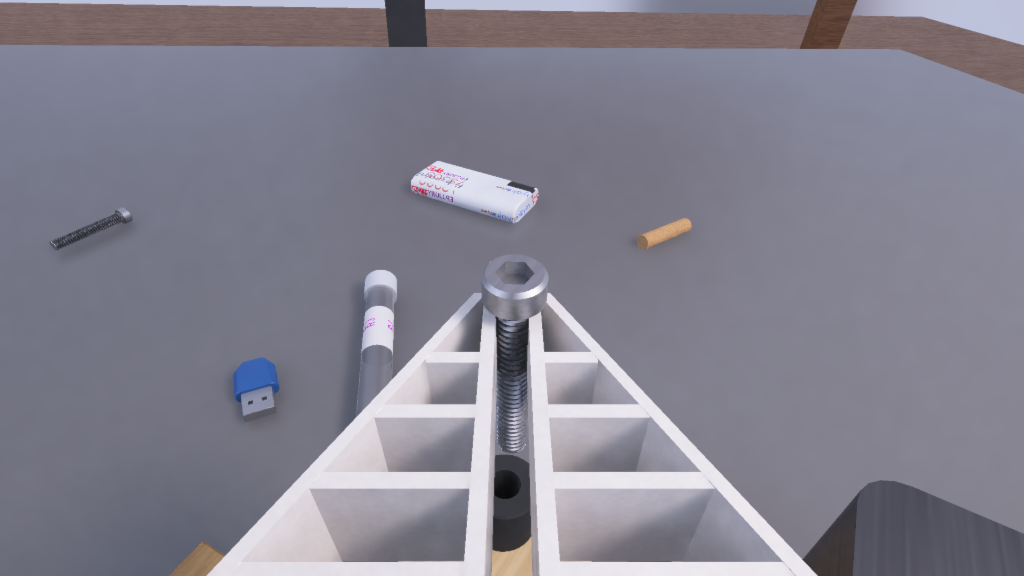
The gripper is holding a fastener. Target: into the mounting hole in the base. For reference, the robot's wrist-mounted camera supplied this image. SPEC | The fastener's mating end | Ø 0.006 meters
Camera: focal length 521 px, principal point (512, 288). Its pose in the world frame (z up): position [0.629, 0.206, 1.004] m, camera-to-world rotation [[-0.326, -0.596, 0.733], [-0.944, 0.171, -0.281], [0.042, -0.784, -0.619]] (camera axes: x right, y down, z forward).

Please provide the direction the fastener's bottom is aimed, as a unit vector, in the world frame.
[0.06, -0.06, -1.00]
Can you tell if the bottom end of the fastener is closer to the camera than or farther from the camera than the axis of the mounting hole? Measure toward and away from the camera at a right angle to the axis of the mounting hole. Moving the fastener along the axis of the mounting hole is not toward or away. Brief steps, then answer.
Bottom at (511, 440), mounting hole at (504, 484)
Gap along the axis ≈ 12.4 mm
Pushed straight in, it lands at (509, 476)
Its miss has a component of 7.7 px farther from the camera
Scale that way ≈ 4.44 px/mm
Offset = 7.7 / 4.44 = 1.7 mm
Answer: Farther
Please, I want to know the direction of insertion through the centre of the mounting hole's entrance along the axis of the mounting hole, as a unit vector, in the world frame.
[0.00, 0.00, -1.00]
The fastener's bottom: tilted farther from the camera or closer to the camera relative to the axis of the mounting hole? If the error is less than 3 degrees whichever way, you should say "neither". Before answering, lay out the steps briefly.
If it were straight, the fastener would be seen about 35° from end-on
It's seen about 31° from end-on
Its upper end leans 35 - 31 = 4° closer to the camera, so its bottom points farther from the camera
Answer: Farther
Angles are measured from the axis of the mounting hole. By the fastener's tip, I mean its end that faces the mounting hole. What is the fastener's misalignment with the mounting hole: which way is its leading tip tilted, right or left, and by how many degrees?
Right, 2 degrees
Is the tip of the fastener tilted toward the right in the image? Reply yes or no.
yes
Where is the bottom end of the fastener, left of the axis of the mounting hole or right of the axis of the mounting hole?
Right
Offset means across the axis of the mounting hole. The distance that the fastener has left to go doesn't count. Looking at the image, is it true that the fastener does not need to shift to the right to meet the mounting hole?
Yes
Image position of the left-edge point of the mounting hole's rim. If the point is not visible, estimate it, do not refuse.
(488, 482)
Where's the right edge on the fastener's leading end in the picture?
(526, 441)
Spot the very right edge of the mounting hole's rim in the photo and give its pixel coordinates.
(520, 485)
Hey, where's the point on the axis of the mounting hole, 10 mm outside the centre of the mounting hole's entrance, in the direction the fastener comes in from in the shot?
(506, 455)
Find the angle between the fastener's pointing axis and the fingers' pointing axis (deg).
86
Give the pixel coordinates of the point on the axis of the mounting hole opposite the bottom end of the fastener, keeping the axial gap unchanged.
(507, 447)
